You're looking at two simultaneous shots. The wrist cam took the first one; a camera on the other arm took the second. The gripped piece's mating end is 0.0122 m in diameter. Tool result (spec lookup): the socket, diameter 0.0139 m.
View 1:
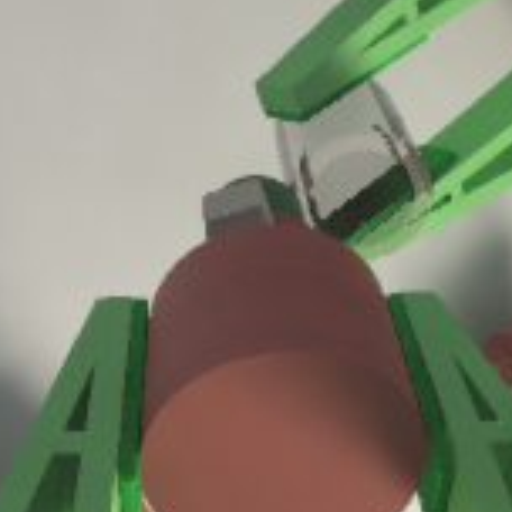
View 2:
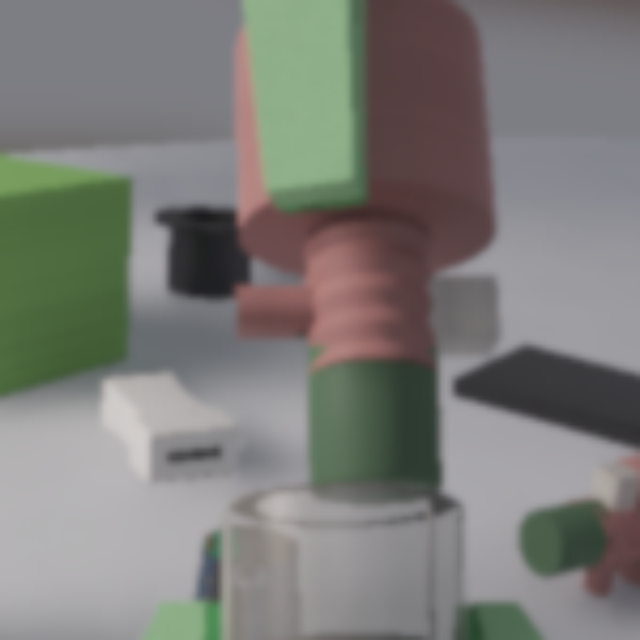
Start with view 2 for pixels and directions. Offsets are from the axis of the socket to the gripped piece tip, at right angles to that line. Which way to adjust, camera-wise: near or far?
Near.

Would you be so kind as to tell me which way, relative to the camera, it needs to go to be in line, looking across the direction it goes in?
Toward the camera

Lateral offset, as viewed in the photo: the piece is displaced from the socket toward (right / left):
Right

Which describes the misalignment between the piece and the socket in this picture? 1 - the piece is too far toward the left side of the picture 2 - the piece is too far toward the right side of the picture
2
